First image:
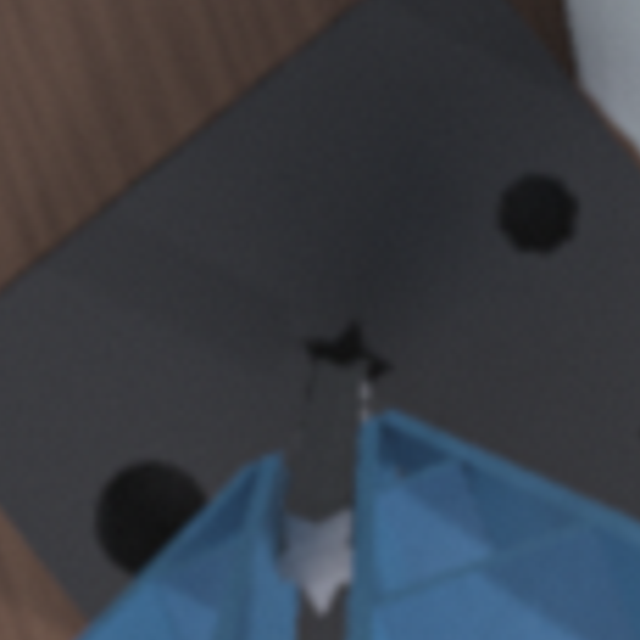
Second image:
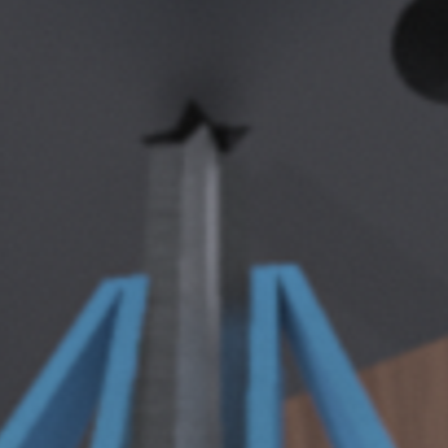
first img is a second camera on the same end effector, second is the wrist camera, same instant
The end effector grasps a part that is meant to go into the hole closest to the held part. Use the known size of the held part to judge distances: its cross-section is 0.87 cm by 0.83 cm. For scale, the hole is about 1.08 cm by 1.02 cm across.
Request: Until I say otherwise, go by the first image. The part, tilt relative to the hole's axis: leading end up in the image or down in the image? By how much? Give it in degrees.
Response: Up, 0.5°
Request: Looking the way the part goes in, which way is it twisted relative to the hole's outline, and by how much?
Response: Clockwise, 18.1°
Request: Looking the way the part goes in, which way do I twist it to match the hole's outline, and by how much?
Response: Counterclockwise, 18.1°
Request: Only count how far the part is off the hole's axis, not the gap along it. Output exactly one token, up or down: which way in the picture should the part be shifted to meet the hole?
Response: up
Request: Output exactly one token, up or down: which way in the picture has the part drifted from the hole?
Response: down
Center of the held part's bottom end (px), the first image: (345, 392)
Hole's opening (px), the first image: (343, 368)
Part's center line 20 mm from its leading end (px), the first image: (336, 449)
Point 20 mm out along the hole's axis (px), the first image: (335, 419)
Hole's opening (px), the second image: (196, 149)
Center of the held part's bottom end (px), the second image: (195, 167)
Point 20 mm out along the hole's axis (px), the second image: (194, 269)
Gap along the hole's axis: 5.6 mm
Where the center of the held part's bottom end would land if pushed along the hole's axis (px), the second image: (195, 138)
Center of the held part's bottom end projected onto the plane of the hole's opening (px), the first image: (347, 378)
